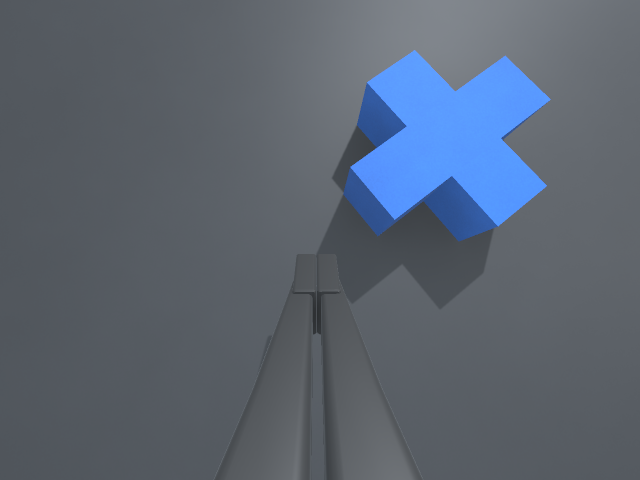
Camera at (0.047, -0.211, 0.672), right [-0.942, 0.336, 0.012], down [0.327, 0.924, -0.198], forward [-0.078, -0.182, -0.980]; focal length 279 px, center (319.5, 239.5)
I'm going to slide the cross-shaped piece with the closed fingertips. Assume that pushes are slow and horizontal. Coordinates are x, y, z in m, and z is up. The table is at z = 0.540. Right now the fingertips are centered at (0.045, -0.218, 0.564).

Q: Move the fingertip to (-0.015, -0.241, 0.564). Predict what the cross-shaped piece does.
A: It slides, and turns counterclockwise by about 10° (seen from above).
